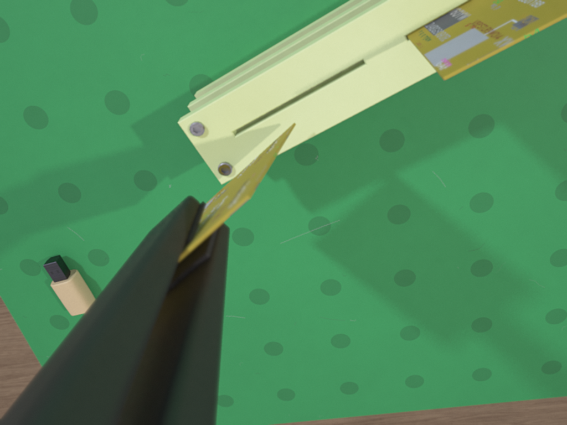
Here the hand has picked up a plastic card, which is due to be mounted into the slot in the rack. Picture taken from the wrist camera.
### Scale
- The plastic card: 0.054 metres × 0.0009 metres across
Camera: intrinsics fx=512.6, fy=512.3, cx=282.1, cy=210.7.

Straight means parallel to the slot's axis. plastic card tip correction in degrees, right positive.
-7.1
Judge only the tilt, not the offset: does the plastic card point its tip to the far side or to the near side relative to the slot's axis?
far side
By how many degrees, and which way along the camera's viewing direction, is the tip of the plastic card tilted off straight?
9.0° away from the camera
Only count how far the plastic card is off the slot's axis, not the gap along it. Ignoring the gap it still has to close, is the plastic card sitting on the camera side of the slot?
No
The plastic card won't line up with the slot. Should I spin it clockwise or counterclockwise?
Spin it 13.8° clockwise.
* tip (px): (243, 170)
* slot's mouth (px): (296, 99)
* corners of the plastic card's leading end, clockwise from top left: (197, 211), (291, 124), (293, 126), (198, 213)
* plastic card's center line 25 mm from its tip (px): (227, 190)
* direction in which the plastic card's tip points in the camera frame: [0.13, -0.34, 0.93]
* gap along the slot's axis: 9 mm
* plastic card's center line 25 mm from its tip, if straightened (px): (235, 202)
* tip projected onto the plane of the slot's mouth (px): (245, 161)
